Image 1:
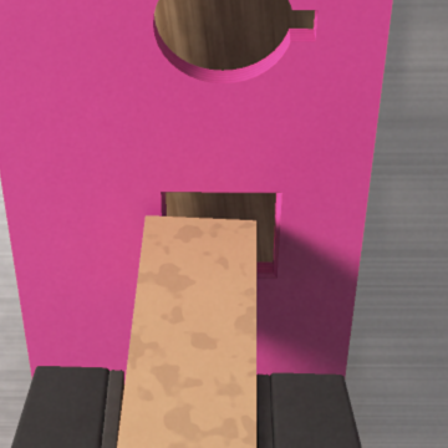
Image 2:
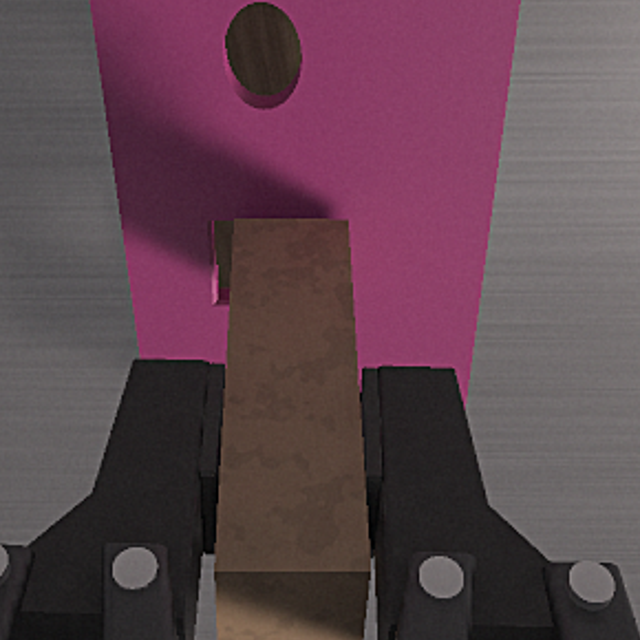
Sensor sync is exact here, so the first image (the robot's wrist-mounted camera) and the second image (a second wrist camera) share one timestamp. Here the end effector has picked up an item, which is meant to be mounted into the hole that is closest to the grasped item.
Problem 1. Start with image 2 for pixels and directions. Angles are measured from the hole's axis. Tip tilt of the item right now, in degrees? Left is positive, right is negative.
+2°
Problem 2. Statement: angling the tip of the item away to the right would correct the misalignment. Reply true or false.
true
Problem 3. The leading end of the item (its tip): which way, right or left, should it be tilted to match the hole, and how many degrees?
Right, 2°
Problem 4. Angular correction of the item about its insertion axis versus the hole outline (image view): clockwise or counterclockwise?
counterclockwise
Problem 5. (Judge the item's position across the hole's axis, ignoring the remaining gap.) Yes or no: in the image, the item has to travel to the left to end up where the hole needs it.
Yes
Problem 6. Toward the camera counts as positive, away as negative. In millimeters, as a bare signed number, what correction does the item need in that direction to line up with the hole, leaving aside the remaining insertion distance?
-3.0
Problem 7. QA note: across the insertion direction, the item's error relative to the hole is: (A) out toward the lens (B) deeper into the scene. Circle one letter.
A
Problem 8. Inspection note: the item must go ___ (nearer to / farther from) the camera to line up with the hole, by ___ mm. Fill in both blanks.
Farther from, 3.0 mm
